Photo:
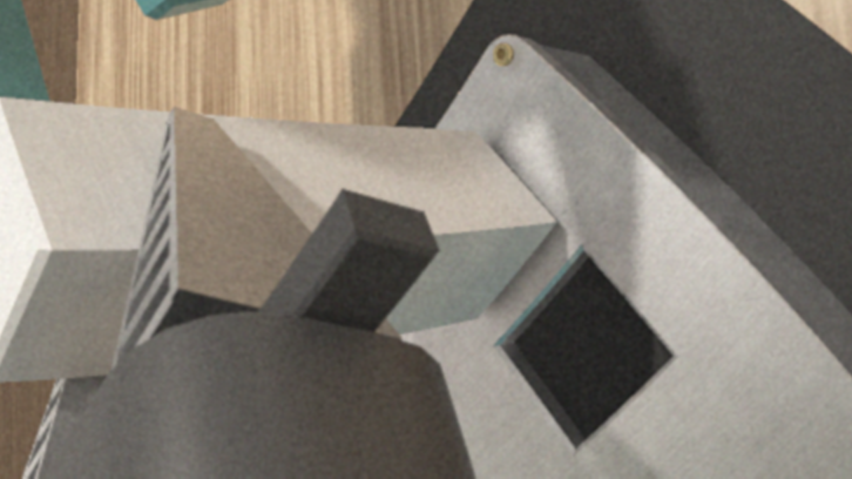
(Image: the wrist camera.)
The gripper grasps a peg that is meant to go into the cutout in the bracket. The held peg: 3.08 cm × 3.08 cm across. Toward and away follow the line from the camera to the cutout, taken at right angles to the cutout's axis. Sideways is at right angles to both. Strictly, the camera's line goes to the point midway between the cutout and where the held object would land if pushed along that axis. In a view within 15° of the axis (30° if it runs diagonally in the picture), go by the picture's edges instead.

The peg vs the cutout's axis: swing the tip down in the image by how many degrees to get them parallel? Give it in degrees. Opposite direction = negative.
1
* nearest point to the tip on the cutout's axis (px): [575, 353]
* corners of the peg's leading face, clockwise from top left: [478, 138], [553, 221], [480, 310], [416, 226]
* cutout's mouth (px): [579, 352]
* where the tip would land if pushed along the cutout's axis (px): [485, 224]
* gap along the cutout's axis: 2.0 mm
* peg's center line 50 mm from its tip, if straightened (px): [326, 232]
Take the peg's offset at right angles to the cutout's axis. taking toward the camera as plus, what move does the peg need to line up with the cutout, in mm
+20.7 mm
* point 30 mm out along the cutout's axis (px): [502, 377]
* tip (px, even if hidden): [480, 224]
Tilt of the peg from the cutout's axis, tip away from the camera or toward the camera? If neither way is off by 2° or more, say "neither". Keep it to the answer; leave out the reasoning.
neither
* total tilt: 1°
